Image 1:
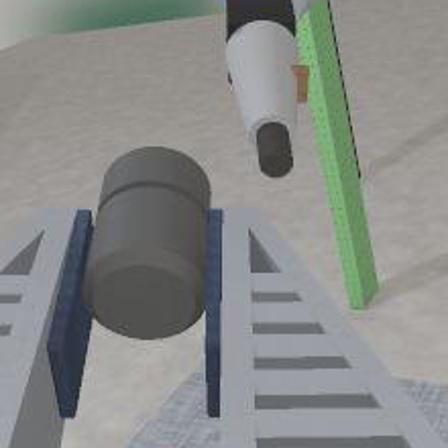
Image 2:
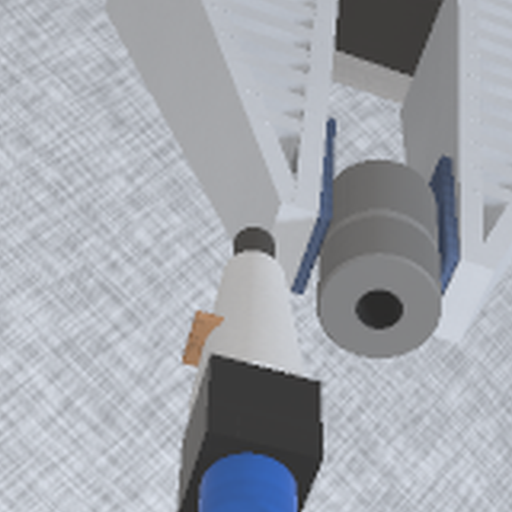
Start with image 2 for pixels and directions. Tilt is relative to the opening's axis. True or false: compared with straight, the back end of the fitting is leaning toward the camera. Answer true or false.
true
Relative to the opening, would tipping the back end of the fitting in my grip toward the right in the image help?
No
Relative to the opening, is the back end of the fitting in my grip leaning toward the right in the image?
Yes
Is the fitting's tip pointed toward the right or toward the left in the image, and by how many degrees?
Toward the left, 3°
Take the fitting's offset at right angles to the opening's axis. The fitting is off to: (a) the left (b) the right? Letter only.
a
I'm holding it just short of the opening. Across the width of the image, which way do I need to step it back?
To the right.
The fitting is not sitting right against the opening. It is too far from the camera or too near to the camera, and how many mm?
Too near to the camera, by 8.6 mm.
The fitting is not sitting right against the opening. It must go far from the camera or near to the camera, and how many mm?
Far from the camera, by 8.6 mm.
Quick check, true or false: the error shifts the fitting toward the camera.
True
